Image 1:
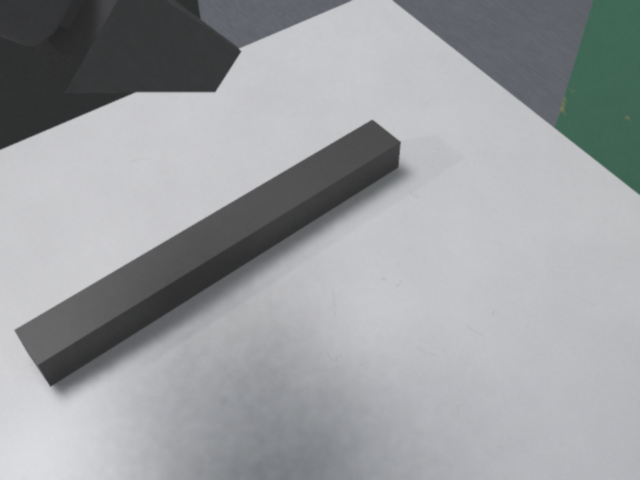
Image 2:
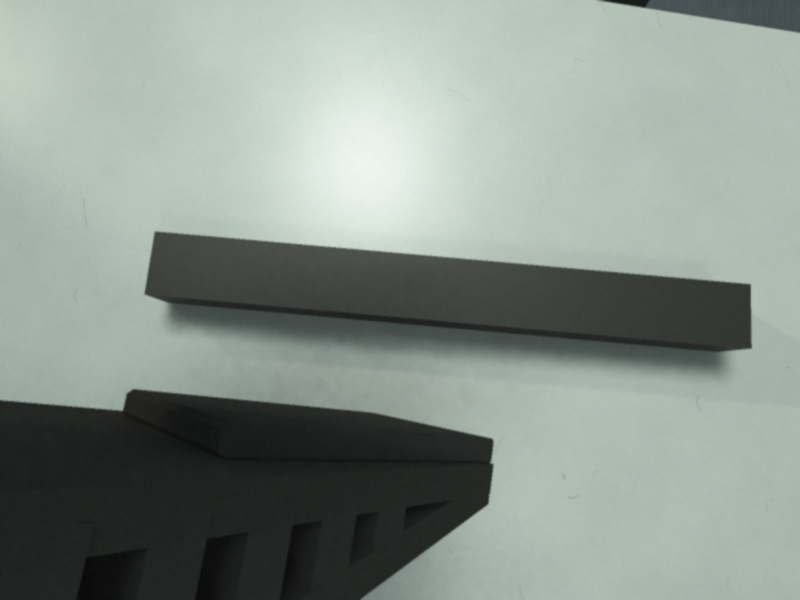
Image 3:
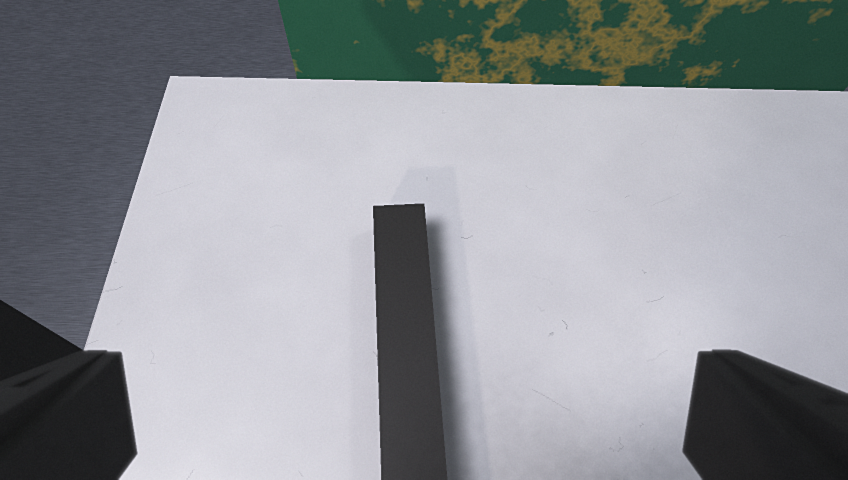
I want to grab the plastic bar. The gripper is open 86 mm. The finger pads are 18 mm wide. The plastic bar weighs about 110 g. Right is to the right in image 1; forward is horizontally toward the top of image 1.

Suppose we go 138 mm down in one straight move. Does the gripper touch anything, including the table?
No
